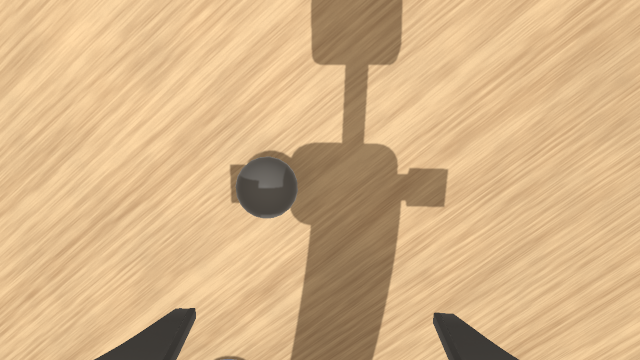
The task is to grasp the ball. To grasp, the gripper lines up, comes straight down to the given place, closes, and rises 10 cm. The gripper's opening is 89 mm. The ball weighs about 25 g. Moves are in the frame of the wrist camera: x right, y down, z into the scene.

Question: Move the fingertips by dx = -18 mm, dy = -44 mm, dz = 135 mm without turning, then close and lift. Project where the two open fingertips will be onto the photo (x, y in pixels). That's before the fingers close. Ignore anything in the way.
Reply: (226, 188) and (355, 191)

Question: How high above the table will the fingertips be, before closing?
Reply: 25 mm

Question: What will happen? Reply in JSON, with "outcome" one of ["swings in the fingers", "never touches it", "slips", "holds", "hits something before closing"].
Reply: {"outcome": "holds"}

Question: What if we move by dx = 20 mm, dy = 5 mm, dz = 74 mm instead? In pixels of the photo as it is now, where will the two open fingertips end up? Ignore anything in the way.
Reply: (272, 280) and (434, 283)

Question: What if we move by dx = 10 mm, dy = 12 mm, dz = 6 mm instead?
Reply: (227, 338) and (455, 343)

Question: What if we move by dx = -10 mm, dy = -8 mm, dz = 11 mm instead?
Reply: (179, 285) and (400, 289)

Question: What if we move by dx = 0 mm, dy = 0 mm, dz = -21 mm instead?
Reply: (178, 332) and (449, 337)

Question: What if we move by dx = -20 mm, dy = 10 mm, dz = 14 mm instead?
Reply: (156, 327) and (374, 331)

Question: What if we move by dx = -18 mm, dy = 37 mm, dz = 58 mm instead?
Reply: (194, 349) and (368, 352)

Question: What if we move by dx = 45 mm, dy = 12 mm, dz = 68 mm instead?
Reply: (317, 295) and (483, 298)
